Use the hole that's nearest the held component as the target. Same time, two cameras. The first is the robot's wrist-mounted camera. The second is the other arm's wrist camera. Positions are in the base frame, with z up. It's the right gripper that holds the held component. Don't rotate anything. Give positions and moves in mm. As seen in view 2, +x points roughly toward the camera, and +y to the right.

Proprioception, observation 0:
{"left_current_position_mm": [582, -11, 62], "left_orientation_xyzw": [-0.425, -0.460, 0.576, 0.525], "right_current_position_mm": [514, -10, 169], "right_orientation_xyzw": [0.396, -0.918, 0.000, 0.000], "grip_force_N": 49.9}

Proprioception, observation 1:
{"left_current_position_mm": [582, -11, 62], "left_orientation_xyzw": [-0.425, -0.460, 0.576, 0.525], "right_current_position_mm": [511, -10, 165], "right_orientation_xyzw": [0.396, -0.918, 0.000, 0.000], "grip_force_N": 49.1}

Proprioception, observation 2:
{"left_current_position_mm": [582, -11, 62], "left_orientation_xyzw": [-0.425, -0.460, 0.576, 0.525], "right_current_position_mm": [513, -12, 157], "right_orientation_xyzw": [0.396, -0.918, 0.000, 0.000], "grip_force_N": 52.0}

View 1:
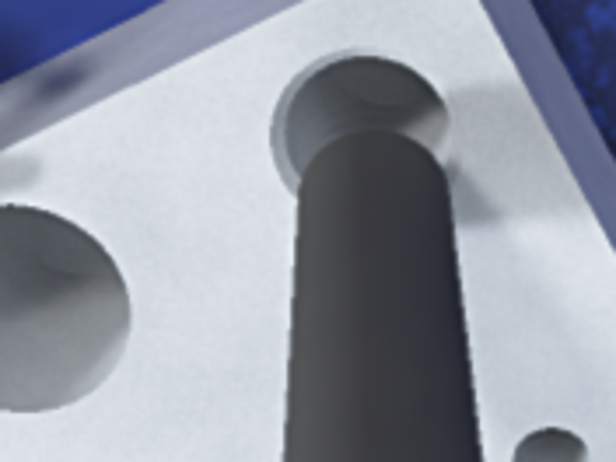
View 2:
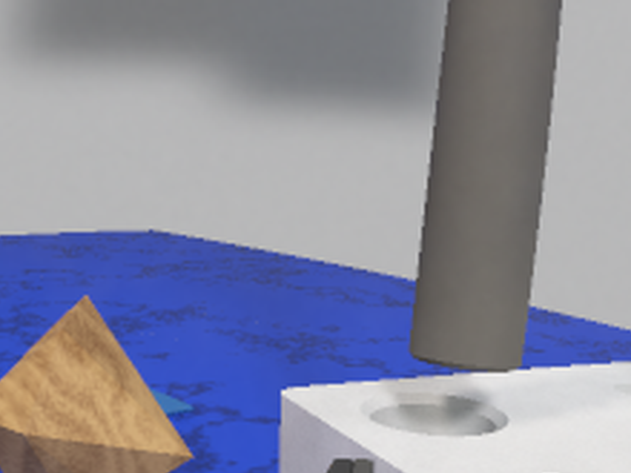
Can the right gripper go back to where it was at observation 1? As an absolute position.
[511, -10, 165]
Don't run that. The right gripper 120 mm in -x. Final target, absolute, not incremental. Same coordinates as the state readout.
[393, -12, 157]
